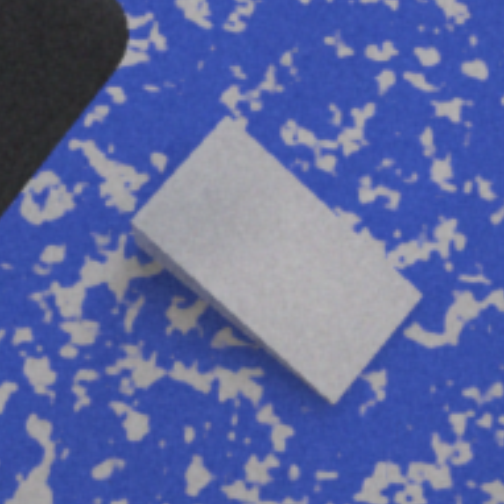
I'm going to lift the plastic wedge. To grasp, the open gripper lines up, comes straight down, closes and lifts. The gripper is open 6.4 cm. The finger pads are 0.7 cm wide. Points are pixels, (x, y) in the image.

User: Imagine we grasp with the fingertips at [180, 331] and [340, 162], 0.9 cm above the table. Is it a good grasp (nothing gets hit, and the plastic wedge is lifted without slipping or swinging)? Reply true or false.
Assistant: true
